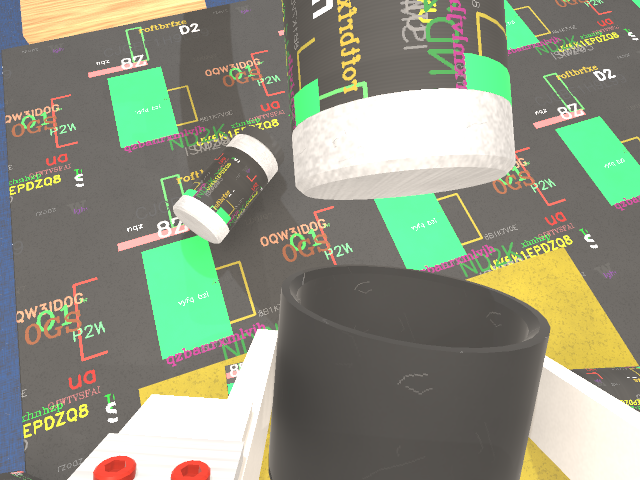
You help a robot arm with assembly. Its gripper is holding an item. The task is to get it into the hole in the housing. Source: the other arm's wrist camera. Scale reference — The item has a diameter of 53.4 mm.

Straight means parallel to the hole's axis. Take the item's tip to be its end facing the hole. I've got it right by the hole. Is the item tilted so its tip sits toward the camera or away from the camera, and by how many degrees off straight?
Tip toward the camera, 8°
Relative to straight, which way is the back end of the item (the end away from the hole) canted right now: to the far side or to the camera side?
Far side
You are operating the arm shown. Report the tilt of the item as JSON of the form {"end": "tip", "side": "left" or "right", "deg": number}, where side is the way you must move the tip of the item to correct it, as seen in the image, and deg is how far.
{"end": "tip", "side": "left", "deg": 11}
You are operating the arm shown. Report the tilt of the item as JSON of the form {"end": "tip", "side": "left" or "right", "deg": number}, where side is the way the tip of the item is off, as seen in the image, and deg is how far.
{"end": "tip", "side": "right", "deg": 11}
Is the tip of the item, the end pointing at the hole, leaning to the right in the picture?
Yes
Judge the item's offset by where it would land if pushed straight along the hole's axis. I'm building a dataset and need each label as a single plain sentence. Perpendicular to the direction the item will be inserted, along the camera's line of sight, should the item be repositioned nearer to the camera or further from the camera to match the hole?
It should be repositioned nearer to the camera.
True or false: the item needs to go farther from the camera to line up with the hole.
False
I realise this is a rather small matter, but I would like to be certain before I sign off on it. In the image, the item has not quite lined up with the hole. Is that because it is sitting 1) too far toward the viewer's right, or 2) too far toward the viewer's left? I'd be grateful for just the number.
2
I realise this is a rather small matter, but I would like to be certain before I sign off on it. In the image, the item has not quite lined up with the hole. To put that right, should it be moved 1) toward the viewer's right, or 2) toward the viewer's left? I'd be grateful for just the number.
1
